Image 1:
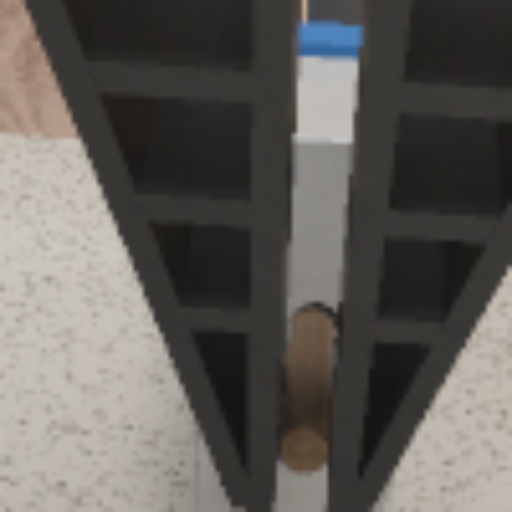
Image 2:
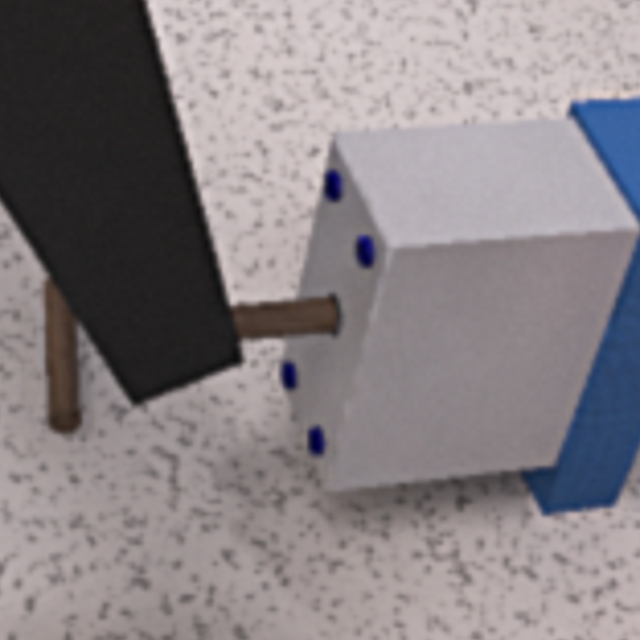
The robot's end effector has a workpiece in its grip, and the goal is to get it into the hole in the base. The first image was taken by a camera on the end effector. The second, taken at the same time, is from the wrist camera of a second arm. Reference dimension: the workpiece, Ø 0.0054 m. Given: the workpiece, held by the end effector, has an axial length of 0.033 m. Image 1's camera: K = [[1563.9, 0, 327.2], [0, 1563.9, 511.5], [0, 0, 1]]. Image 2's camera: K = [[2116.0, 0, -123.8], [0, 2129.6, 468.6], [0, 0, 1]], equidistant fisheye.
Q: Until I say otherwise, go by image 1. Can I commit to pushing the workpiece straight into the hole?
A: Yes. It's lined up and straight, so push it straight in.
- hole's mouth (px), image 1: (315, 328)
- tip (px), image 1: (311, 330)
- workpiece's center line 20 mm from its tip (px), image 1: (307, 399)
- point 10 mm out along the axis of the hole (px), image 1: (313, 361)
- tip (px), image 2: (331, 314)
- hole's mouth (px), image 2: (333, 315)
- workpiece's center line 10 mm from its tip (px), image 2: (267, 320)
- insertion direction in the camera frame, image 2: [0.98, -0.10, 0.14]
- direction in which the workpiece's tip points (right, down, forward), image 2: [0.98, -0.10, 0.14]
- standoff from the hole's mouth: 0.2 mm
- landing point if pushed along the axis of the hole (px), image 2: (332, 314)
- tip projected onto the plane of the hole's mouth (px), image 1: (311, 329)

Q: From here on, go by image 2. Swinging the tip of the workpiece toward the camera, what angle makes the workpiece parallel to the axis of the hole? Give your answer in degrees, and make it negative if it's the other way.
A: 0
